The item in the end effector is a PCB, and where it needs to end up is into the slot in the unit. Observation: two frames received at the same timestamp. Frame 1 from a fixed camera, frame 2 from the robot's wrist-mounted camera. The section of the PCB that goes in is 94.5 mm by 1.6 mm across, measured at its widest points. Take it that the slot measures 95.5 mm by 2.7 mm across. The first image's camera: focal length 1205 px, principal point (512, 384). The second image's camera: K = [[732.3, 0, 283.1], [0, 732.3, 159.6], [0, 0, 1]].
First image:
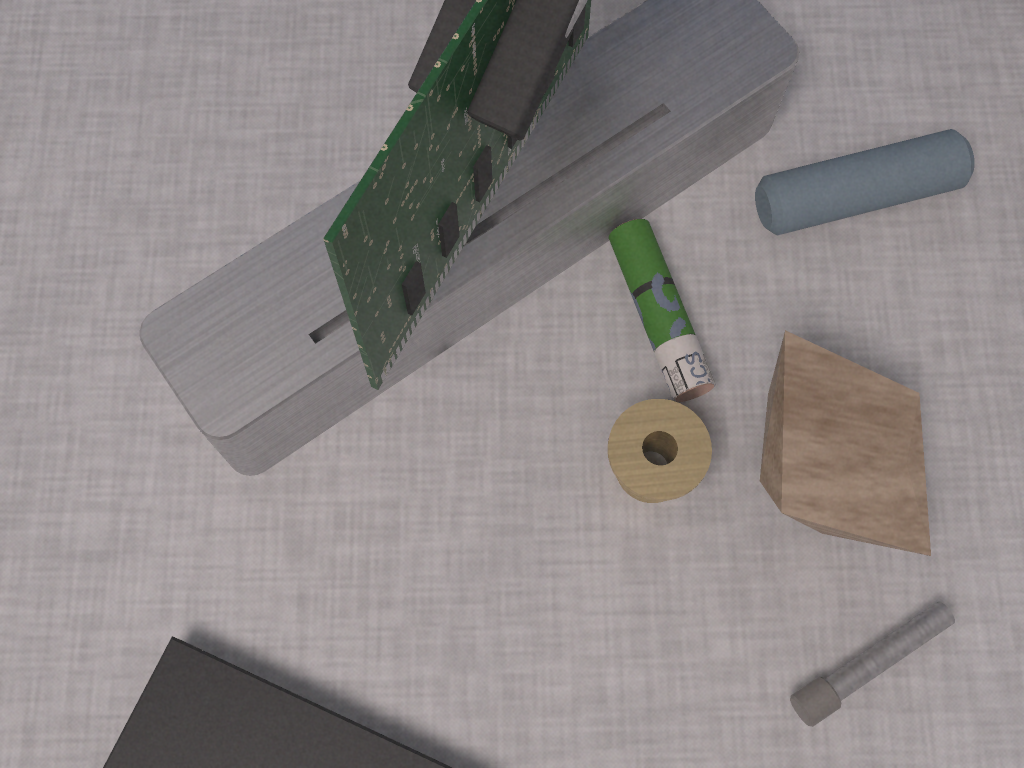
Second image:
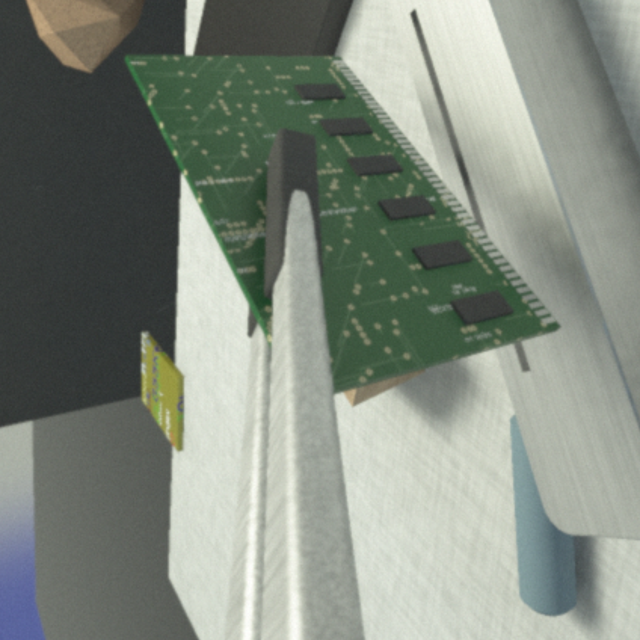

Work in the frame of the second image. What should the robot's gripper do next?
Swing the PCB's back end 3° to the far side, pivoting on its leading end. Twist it 27° clockwise, as seen from its back end. Move the PCB 2.1 mm toward the bottom of the picture. Then push it straight in.
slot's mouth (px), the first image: (495, 219)
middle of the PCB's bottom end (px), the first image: (485, 202)
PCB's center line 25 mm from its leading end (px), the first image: (482, 137)
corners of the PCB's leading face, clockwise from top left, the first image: (576, 42), (583, 45), (384, 380), (377, 377)
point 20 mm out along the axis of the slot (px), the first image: (494, 175)
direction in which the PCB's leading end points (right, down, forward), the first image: [0.01, 0.36, 0.93]
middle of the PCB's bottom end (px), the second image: (432, 172)
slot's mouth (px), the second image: (465, 177)
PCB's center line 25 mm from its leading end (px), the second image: (349, 180)
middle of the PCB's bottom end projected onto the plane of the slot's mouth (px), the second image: (463, 169)
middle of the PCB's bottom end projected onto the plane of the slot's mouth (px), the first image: (486, 223)
